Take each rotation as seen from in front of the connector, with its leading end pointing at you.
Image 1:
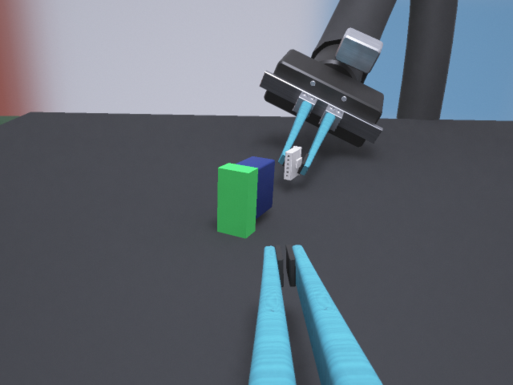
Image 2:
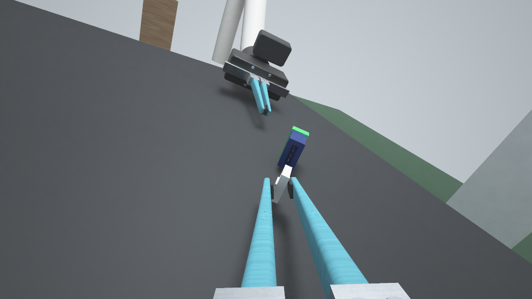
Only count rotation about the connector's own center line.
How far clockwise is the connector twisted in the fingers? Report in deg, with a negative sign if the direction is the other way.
-23.0
